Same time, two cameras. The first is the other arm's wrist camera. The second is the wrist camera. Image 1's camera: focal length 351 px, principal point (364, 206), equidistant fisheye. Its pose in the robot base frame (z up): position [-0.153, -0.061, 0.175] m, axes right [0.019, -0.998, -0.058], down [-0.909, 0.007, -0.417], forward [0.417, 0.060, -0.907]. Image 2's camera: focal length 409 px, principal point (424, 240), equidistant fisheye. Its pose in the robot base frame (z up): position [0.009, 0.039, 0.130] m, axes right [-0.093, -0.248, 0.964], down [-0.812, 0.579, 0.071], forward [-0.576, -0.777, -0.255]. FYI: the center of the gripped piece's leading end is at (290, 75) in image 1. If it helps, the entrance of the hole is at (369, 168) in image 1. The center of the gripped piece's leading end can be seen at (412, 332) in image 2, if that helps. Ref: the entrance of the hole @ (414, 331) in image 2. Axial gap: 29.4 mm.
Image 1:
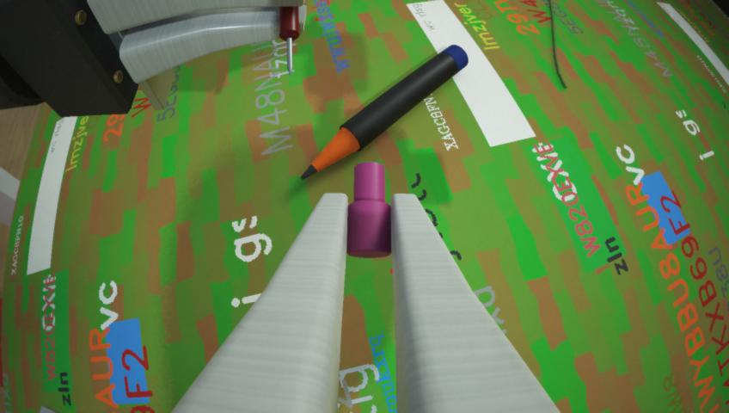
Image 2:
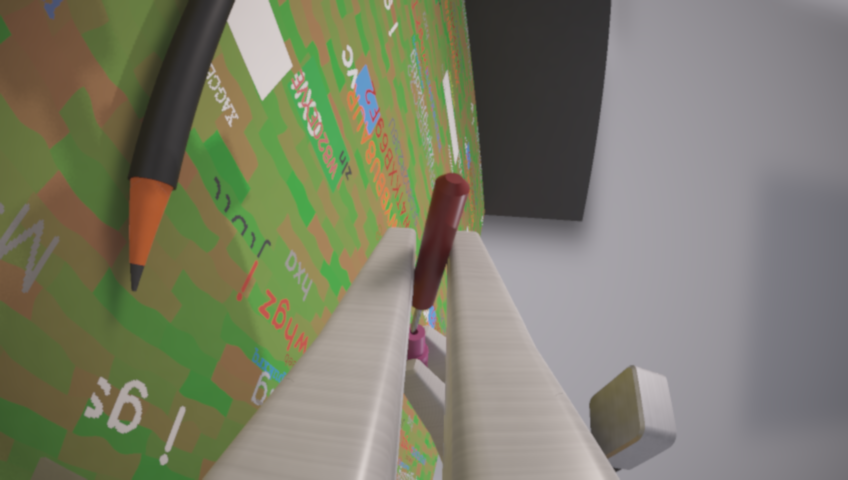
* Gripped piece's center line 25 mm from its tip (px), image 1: (289, 14)
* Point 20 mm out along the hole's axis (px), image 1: (369, 107)
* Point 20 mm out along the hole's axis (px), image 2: (414, 293)
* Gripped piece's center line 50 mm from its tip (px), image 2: (450, 192)
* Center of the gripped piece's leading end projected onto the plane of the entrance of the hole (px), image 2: (411, 388)
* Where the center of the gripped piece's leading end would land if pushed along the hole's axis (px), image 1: (278, 161)

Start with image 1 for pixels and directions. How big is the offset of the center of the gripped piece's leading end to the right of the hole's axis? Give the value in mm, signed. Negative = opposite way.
-25

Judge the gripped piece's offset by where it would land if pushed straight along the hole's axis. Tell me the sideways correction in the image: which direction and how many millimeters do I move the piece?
Right, 25 mm

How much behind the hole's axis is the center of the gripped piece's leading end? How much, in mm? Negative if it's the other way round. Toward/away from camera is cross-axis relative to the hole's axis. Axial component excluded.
-1

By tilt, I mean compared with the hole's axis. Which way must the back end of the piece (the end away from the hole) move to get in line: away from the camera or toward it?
Away from the camera

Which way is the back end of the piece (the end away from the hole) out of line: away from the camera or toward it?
Toward it

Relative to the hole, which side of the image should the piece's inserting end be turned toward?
Left

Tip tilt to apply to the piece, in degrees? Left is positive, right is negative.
+8°

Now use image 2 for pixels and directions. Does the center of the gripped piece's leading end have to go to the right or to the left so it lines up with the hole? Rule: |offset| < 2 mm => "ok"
ok
